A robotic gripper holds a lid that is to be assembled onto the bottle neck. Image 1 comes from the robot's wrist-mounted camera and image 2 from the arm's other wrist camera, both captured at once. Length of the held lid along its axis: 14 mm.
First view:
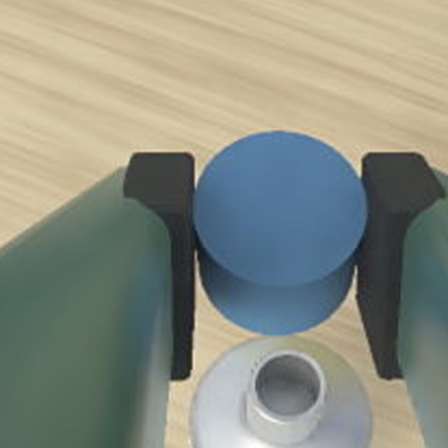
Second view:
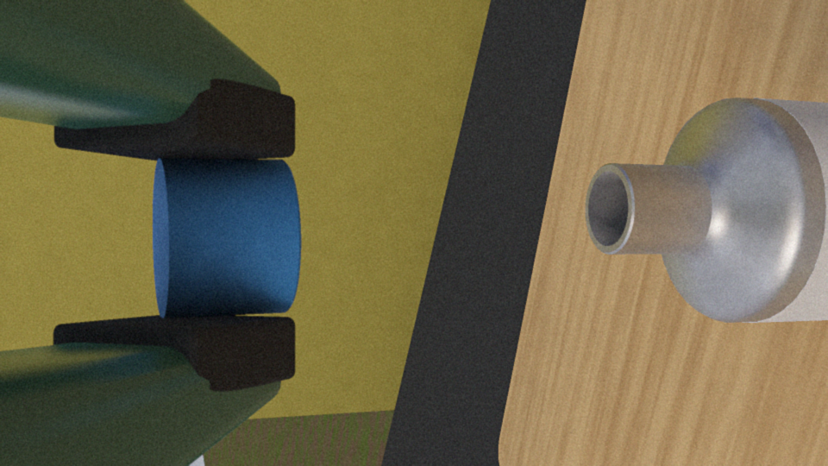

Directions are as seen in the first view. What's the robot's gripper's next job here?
Shift the lid 3.8 mm right. Then guide it straight on.
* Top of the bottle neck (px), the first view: (287, 385)
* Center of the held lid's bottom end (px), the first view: (276, 262)
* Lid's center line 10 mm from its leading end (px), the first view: (278, 223)
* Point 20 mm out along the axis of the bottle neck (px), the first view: (296, 338)
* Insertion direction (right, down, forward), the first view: [0.00, 0.45, 0.89]
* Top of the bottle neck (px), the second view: (607, 208)
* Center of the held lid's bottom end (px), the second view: (283, 236)
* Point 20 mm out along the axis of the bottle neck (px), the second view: (467, 206)
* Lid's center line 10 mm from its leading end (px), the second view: (195, 237)
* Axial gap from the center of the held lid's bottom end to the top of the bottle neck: 43.1 mm
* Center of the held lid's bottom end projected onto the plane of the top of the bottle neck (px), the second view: (606, 237)
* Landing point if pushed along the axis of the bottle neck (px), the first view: (263, 383)
